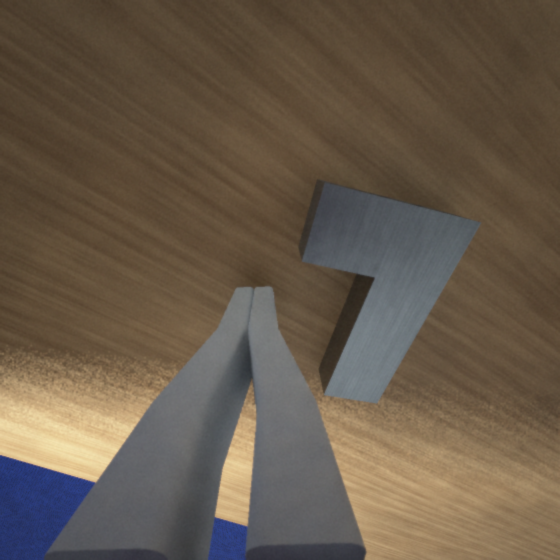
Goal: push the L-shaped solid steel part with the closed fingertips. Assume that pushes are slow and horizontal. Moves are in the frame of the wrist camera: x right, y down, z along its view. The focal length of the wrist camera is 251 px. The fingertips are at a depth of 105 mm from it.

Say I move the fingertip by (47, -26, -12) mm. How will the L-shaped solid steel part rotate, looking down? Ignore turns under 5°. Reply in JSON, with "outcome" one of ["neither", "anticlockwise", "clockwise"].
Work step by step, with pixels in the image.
The push goes from (255, 312) to (380, 245).
In the image, it goes mostly right.
The center of mass is at (374, 294).
The push's line passes above the center of mass.
Pushing right, above the center of mass, turns it clockwise.
Answer: {"outcome": "clockwise"}
